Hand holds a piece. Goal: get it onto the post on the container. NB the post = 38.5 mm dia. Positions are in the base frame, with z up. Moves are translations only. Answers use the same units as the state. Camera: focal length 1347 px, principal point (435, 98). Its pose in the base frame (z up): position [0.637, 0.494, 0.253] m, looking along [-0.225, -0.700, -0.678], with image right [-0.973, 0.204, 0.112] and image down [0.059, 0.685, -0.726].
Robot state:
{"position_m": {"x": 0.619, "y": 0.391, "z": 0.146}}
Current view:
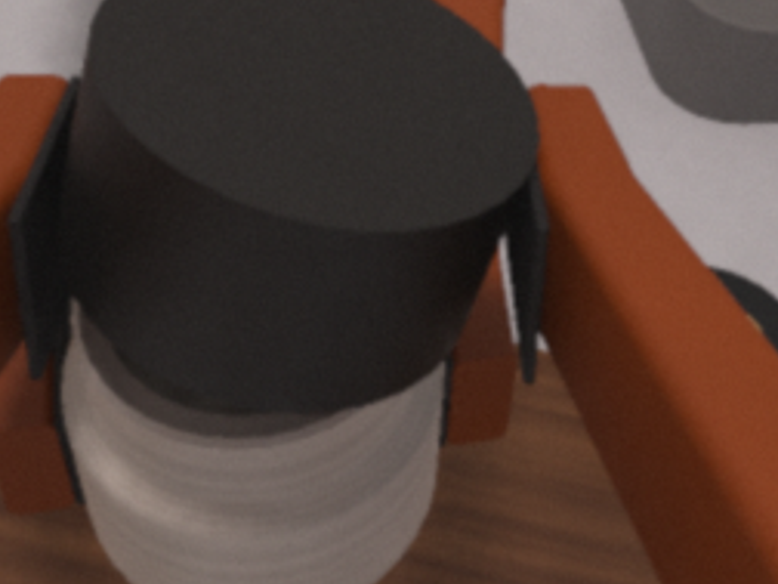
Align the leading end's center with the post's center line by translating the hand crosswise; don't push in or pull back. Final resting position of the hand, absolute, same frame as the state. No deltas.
{"x": 0.621, "y": 0.391, "z": 0.146}

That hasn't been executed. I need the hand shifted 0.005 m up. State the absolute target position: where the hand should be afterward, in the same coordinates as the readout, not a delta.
{"x": 0.619, "y": 0.391, "z": 0.151}
